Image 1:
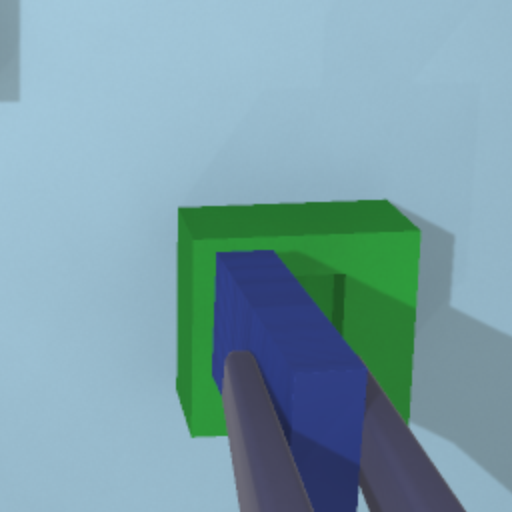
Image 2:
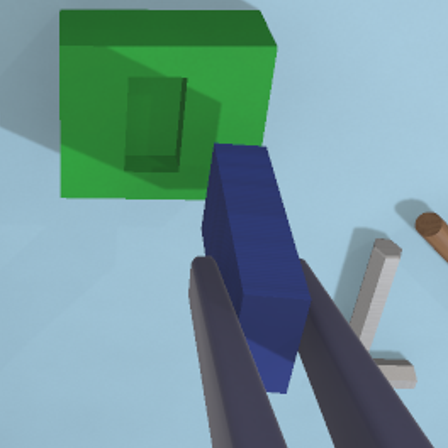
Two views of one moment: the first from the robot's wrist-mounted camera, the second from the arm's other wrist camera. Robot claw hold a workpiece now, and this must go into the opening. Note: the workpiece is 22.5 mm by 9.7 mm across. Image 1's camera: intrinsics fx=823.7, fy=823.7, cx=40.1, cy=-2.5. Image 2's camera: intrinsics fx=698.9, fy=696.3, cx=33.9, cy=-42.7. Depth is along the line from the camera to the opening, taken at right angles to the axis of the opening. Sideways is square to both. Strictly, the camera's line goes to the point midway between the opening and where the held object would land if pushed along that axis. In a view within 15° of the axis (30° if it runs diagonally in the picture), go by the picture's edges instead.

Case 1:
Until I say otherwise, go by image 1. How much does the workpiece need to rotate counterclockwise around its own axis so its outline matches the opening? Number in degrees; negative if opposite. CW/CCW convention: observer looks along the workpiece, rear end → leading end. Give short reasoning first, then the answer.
Across its leading end, its midline runs from (213, 314) to (269, 311)
Matched to the opening, that would run from (213, 315) to (269, 310)
So it's rolled about 1° clockwise
So: 1

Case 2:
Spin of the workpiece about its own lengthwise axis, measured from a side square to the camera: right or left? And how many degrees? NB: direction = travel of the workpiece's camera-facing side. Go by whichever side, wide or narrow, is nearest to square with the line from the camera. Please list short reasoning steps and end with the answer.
Across its leading end, its midline runs from (213, 314) to (269, 311)
Square to the camera, that would run from (217, 327) to (266, 298)
So it's rolled about 31° right
So: 31 degrees right

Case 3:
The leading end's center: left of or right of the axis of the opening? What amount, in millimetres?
8.5 mm left

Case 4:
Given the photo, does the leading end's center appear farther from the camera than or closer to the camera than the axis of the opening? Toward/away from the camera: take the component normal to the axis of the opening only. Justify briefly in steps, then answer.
Image 1: leading end at (241, 313), opening at (311, 337)
Image 2: leading end at (232, 188), opening at (154, 126)
Let g be the gap along the axis, d the offset away from image 1's camera, and s the offset to the right in image 1
s ≈ -8.5 mm
In image 1 it looks -8.4 mm out along the axis: 0.61 g + 0.79 d + 0.03 s = -8.4
In image 2 it looks 13.7 mm out along the axis: 0.65 g - 0.72 d + 0.24 s = 13.7
Solving: g = 6.9 mm, d = -15.6 mm
So: Closer
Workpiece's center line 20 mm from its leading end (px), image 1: (288, 388)
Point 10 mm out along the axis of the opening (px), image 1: (333, 371)
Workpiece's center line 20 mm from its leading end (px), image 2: (251, 276)
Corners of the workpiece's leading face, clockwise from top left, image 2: (213, 142), (266, 146), (249, 231), (201, 228)
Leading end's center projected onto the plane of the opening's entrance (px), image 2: (225, 163)
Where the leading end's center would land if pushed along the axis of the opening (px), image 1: (230, 291)
